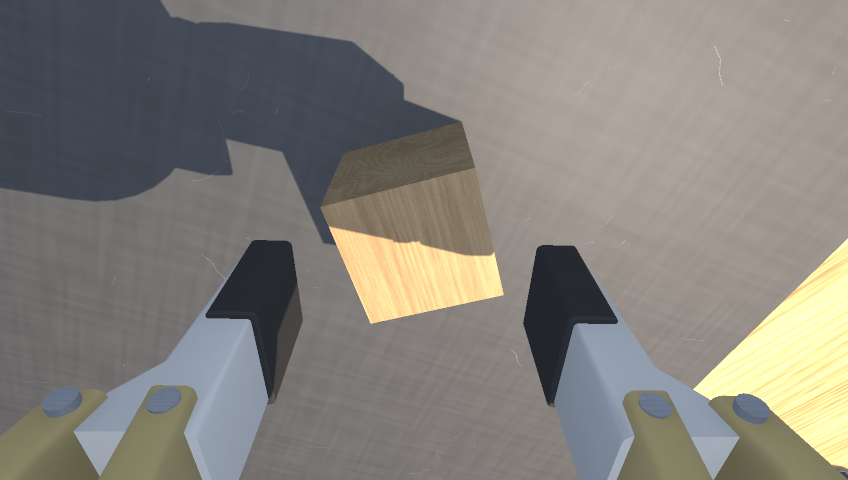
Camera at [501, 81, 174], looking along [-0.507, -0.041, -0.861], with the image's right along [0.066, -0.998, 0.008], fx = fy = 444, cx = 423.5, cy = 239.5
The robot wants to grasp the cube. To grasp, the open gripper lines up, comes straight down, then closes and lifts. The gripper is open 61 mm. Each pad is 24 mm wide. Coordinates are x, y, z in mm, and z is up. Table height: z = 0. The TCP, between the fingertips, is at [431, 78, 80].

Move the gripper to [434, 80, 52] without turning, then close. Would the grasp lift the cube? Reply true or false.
false

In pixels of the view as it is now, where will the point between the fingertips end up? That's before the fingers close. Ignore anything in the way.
[408, 226]
